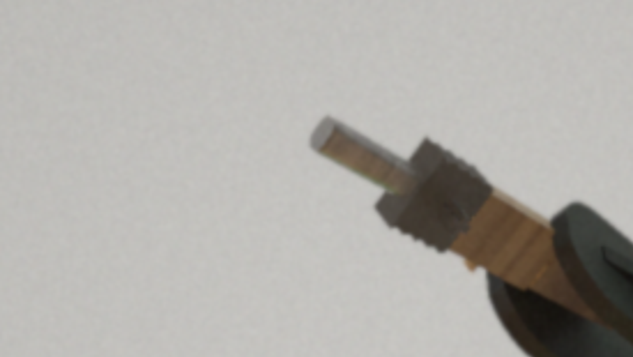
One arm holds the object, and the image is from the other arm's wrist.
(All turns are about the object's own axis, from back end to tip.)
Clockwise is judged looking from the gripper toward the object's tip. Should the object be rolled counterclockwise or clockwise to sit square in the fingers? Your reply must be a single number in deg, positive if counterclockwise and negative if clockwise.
+20
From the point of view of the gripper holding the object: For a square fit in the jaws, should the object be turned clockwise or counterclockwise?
Counterclockwise
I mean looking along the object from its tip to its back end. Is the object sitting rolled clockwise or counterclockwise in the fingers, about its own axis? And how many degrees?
20° counterclockwise
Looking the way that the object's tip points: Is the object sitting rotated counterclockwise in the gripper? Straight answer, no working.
No
